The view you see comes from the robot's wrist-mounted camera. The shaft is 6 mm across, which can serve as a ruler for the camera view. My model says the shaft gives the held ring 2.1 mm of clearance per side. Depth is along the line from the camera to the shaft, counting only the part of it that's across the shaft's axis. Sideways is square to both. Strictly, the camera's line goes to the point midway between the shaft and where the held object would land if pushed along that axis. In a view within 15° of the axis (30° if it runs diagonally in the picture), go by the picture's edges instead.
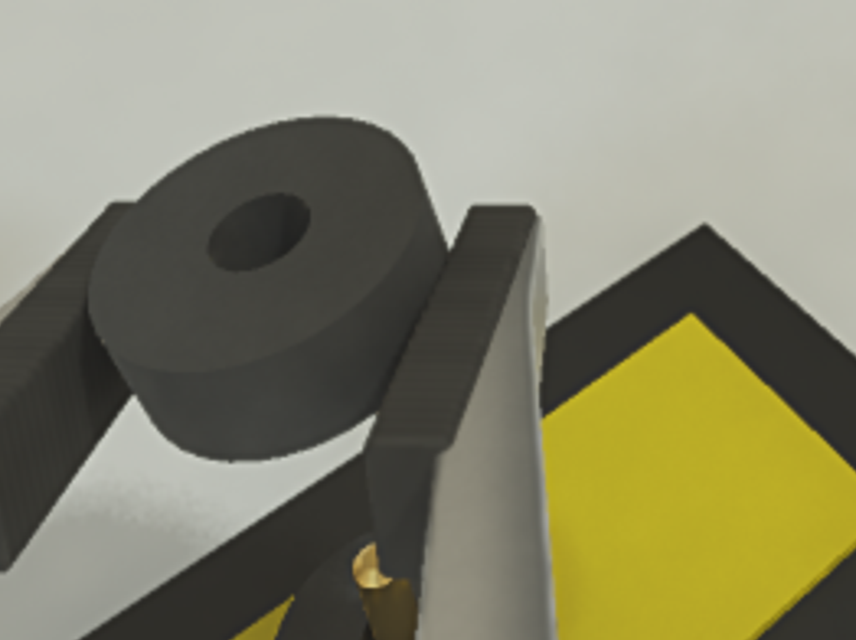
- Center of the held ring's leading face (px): (303, 322)
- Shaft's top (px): (375, 557)
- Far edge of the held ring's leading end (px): (273, 224)
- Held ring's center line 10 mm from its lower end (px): (272, 259)
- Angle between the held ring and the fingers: 74.7°
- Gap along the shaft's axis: 43.6 mm
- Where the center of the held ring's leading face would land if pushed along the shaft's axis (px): (374, 553)

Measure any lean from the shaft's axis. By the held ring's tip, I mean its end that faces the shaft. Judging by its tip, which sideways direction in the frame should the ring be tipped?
Left

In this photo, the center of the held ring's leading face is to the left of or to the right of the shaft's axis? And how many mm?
0.0 mm

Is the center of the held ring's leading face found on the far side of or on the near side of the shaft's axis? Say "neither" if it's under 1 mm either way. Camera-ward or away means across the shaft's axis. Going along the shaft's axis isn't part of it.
neither
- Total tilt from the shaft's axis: 6.4°
